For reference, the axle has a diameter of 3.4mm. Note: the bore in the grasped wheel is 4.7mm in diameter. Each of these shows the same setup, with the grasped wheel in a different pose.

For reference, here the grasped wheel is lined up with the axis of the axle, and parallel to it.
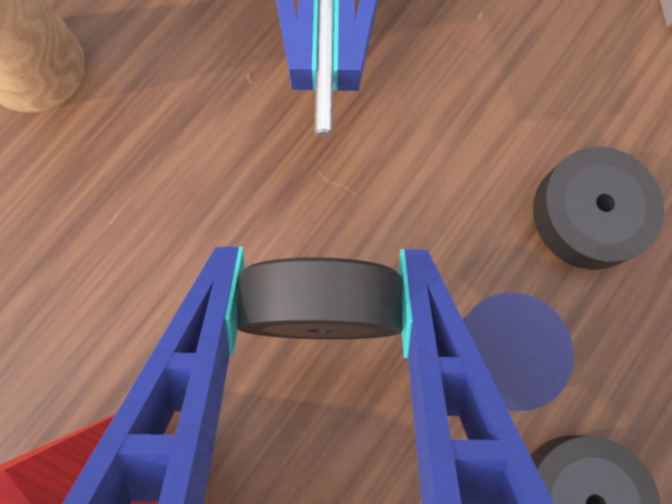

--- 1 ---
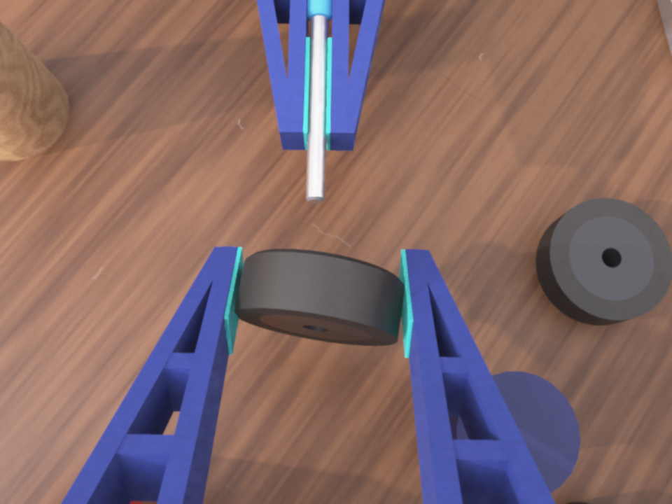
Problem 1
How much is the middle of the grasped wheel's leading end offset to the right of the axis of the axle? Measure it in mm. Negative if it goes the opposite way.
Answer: 2
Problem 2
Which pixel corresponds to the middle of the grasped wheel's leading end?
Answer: x=325, y=272
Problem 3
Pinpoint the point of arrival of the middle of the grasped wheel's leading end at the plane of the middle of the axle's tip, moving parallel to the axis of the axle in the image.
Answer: x=326, y=207
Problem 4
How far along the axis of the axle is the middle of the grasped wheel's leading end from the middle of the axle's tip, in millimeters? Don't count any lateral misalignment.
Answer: 12 mm

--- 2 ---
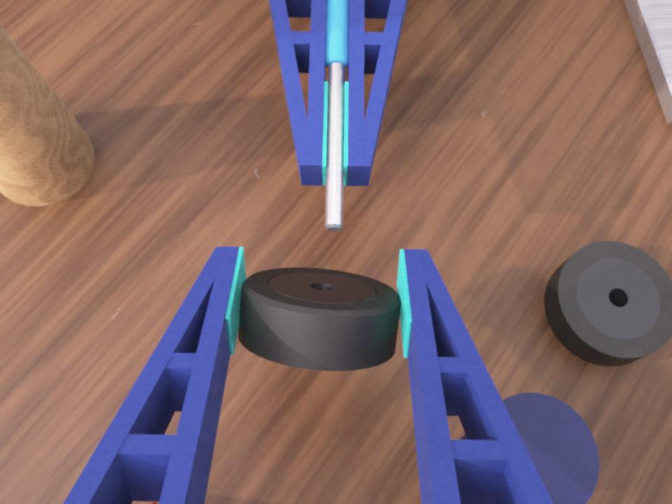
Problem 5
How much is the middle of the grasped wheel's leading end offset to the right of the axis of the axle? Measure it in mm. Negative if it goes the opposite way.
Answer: -2
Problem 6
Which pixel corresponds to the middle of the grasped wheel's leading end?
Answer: x=322, y=286
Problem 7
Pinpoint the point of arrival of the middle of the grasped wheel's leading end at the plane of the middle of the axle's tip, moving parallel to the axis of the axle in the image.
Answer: x=323, y=230
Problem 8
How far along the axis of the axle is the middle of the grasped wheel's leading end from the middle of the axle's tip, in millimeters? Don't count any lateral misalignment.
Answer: 11 mm

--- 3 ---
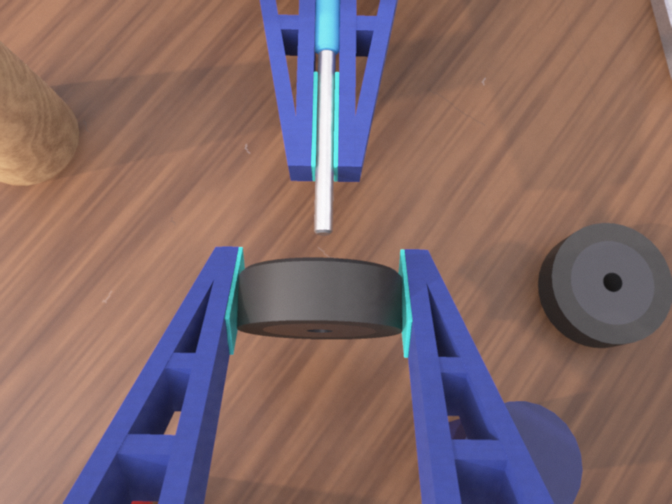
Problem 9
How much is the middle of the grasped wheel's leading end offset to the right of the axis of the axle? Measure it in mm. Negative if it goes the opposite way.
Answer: 0
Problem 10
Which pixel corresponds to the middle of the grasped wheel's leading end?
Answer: x=320, y=274
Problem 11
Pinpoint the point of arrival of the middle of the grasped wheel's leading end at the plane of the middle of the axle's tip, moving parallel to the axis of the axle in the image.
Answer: x=321, y=233
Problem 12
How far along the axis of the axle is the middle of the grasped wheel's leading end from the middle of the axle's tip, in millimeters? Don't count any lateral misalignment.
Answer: 8 mm

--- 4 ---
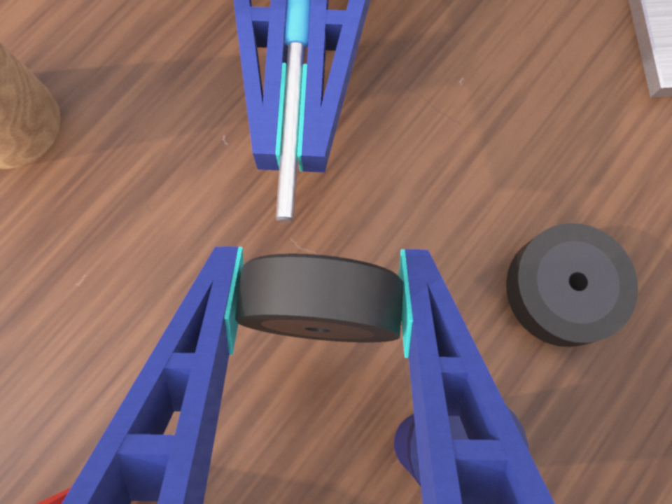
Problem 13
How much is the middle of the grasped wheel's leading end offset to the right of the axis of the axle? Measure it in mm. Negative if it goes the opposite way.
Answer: 8
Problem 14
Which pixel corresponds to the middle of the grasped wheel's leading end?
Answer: x=323, y=273
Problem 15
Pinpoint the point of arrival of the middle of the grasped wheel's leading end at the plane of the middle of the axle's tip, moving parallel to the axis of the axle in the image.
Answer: x=326, y=220
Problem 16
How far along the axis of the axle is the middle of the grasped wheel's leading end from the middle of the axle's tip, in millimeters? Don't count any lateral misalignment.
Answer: 10 mm
